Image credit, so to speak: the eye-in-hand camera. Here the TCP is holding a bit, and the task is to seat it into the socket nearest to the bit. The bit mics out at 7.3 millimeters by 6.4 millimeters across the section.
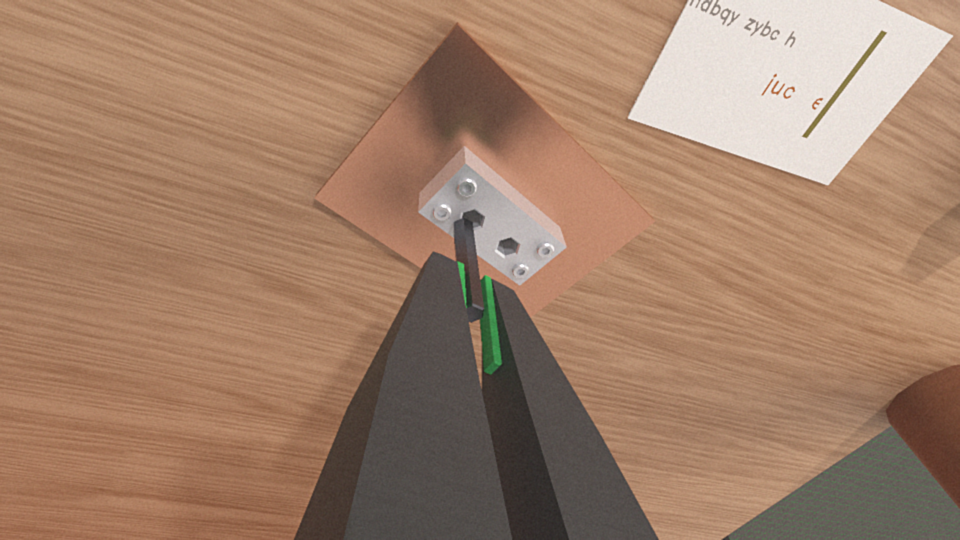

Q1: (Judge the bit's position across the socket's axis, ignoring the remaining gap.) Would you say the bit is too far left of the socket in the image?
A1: Yes

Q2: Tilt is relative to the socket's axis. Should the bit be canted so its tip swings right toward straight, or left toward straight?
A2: Right

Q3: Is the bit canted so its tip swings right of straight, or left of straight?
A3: Left

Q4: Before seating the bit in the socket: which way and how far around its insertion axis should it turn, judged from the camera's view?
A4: clockwise 10°

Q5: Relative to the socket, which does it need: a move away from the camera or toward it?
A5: toward

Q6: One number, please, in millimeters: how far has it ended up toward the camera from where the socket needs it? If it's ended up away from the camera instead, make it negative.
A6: -2 mm

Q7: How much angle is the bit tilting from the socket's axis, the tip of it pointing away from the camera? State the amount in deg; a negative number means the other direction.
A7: -1
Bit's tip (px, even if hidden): [462, 225]
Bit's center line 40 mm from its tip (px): [471, 308]
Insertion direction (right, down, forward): [-0.07, -0.62, 0.78]
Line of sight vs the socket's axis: 32°

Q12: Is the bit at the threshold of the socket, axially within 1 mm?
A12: Yes
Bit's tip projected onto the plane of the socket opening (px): [462, 225]
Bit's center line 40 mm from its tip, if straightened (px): [467, 306]
